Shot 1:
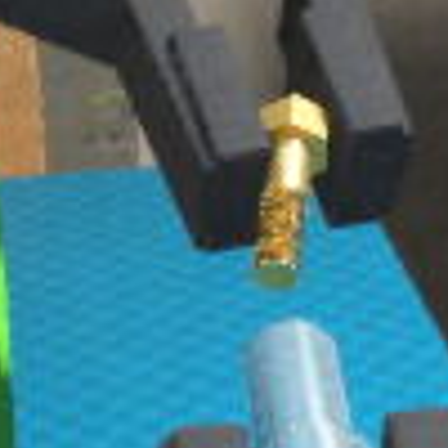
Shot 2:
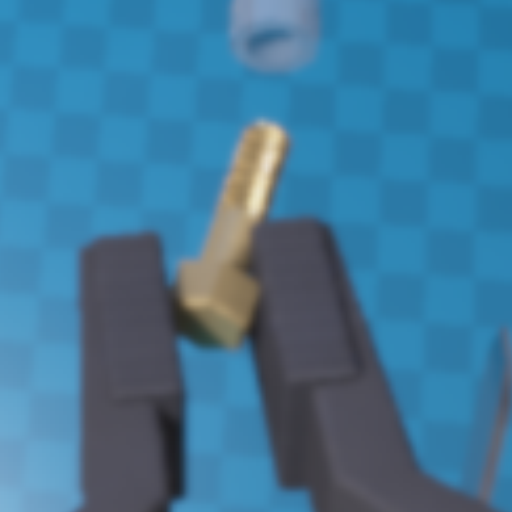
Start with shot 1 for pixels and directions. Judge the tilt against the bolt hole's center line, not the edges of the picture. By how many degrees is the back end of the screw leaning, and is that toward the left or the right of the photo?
13°, toward the right.
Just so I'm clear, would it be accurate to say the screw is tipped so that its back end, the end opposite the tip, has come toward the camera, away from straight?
Yes
